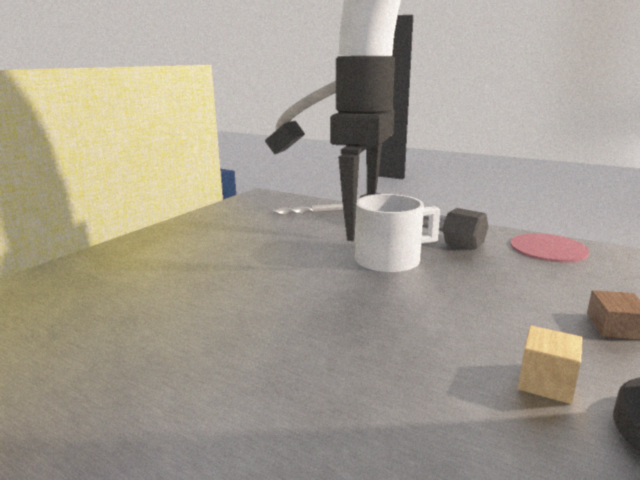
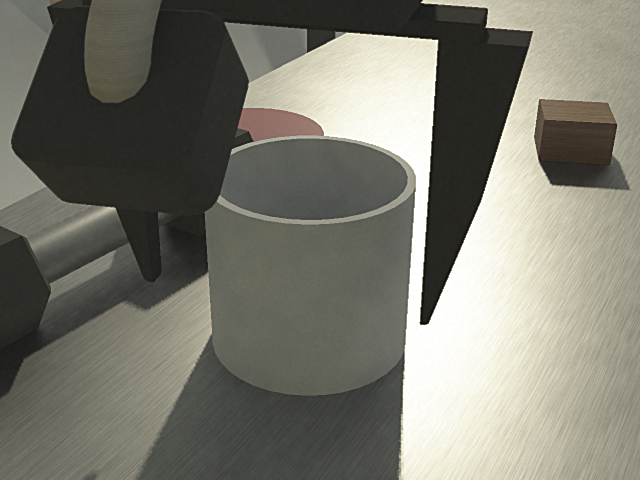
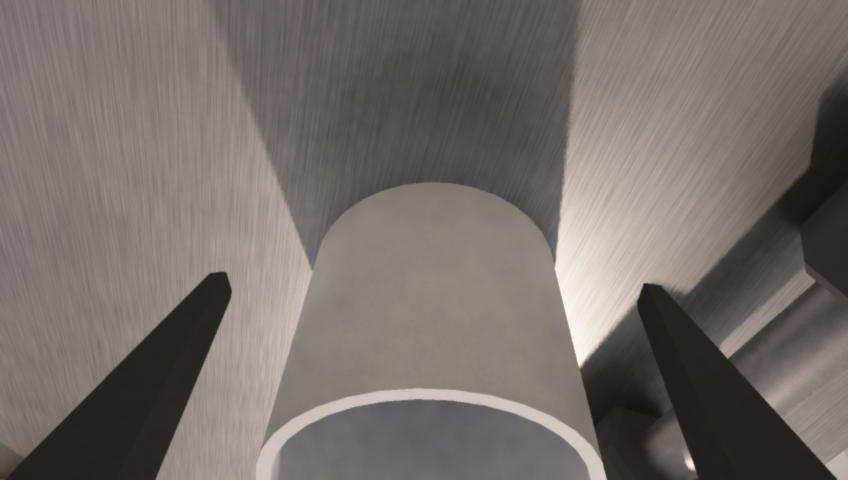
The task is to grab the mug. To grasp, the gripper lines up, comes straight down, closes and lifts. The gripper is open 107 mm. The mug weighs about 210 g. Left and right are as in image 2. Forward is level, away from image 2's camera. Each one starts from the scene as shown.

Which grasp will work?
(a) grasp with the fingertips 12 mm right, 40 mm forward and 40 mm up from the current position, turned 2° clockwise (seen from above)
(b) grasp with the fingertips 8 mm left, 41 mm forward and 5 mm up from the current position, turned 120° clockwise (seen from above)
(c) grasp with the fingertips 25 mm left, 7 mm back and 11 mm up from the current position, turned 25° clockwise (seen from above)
(b)
